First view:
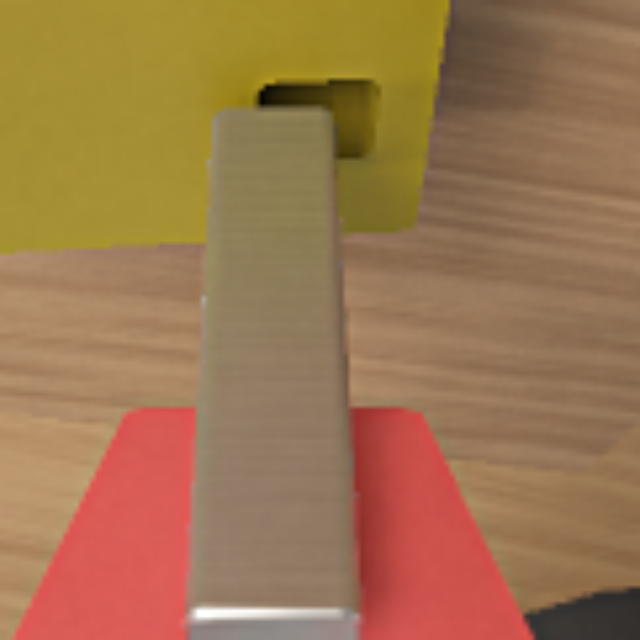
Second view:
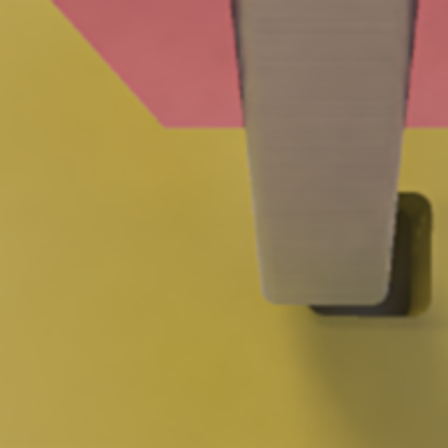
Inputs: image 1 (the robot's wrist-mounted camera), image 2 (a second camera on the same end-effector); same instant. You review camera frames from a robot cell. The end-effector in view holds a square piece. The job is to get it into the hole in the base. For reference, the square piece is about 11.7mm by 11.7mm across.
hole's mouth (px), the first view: (316, 122)
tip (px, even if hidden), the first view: (273, 156)
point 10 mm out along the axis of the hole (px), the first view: (326, 201)
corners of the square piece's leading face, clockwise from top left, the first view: (216, 109), (329, 109), (327, 201), (219, 201)
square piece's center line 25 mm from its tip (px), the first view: (273, 321)
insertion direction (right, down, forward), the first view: [-0.08, -0.83, 0.55]
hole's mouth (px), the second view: (369, 253)
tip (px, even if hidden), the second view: (324, 247)
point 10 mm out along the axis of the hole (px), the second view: (380, 246)
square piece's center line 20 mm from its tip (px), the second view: (324, 161)
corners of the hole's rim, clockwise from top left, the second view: (307, 189), (432, 191), (432, 318), (305, 316)
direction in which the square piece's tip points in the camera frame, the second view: [0.02, 0.40, 0.92]
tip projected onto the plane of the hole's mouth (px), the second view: (320, 250)
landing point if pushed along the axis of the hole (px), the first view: (270, 123)

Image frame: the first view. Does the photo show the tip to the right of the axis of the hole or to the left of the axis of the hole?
left

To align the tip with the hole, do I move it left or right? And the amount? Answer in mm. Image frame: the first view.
4.6 mm right

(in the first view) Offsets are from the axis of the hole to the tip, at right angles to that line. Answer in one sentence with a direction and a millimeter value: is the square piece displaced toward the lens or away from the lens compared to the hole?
It is displaced 0.7 mm toward the lens.

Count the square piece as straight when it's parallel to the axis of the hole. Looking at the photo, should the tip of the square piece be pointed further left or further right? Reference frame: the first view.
It should be pointed further left.

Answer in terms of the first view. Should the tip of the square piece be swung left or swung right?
It should be swung left.

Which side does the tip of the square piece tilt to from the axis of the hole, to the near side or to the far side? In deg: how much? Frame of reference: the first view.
17° to the far side

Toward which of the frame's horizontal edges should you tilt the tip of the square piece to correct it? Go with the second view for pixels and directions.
Toward the top edge

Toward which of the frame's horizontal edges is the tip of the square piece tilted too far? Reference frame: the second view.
Toward the bottom edge

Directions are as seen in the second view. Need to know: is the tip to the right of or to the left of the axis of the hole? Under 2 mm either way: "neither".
left
